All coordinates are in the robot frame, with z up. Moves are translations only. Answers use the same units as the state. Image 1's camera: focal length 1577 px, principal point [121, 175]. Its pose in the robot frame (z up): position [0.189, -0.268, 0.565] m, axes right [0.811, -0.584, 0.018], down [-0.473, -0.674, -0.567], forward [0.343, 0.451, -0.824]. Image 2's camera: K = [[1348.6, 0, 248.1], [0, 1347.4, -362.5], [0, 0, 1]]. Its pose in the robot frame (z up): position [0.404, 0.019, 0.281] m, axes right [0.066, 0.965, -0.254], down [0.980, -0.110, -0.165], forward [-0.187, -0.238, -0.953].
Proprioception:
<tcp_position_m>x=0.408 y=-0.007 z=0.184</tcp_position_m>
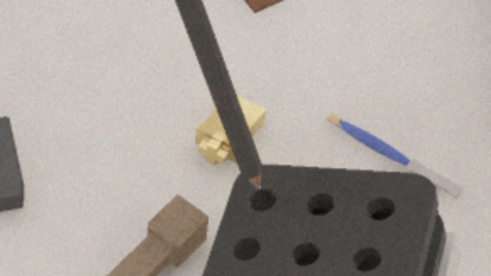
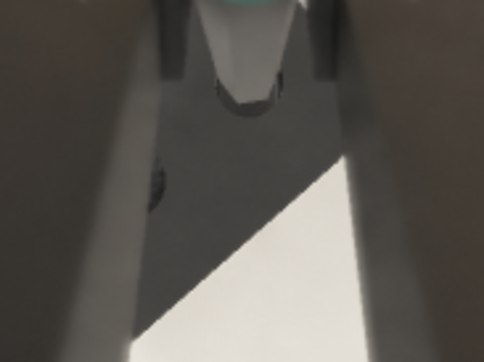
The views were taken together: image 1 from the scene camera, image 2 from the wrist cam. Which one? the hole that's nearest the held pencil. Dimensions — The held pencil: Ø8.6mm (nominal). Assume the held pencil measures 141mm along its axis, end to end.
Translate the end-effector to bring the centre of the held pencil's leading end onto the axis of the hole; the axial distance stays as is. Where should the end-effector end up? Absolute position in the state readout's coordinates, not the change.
x=0.408 y=-0.007 z=0.184

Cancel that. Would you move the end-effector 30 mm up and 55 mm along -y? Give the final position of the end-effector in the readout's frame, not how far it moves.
x=0.408 y=-0.062 z=0.214
